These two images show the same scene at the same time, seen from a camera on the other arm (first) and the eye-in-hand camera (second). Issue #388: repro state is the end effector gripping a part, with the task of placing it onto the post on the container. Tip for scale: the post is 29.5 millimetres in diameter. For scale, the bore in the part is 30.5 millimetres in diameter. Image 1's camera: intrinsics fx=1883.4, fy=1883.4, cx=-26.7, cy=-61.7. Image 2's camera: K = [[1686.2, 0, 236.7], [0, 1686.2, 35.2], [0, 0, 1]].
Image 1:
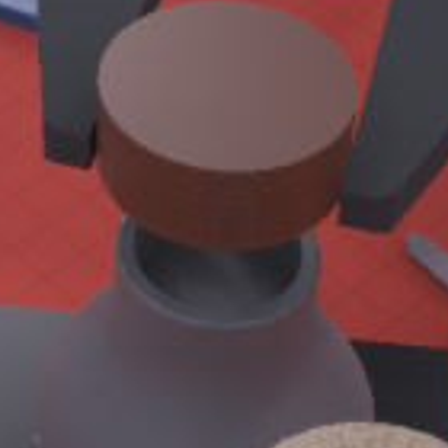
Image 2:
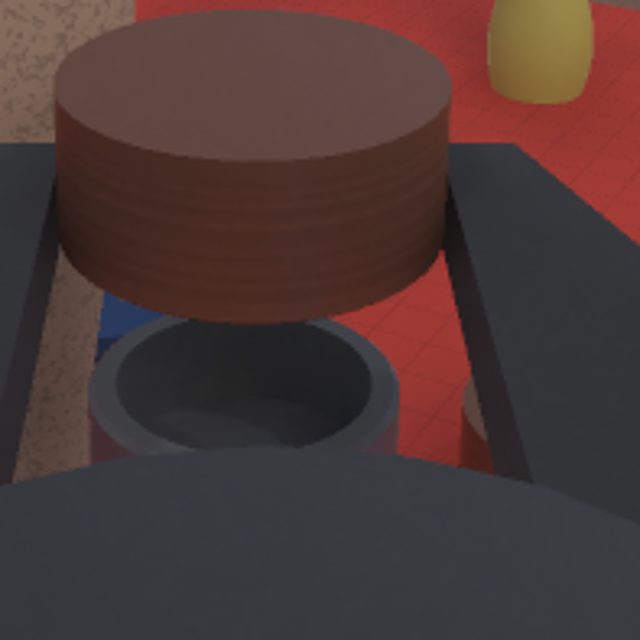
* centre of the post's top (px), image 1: (217, 247)
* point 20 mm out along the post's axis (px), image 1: (226, 146)
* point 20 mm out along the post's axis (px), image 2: (244, 188)
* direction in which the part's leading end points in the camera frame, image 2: [0.00, 0.93, 0.36]

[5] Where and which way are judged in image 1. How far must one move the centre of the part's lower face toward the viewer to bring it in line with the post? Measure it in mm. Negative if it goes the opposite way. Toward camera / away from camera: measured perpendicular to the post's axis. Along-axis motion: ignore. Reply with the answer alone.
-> 1

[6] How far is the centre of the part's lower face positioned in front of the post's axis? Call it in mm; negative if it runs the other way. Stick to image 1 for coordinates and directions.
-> -1
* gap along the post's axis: 16 mm
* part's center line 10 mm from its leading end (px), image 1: (225, 107)
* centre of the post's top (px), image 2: (243, 379)
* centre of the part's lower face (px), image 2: (250, 227)

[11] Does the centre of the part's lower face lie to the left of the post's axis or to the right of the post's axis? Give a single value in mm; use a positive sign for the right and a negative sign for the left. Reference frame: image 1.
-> 0

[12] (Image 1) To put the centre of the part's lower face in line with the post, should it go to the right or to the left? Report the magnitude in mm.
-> 0 mm
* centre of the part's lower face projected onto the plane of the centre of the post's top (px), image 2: (250, 383)
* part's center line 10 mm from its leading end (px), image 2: (251, 126)
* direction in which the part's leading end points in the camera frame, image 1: [0.03, 0.80, 0.60]
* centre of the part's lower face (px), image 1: (221, 160)
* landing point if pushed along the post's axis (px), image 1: (214, 243)

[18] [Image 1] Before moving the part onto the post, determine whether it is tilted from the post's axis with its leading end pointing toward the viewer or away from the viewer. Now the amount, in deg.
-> 0°
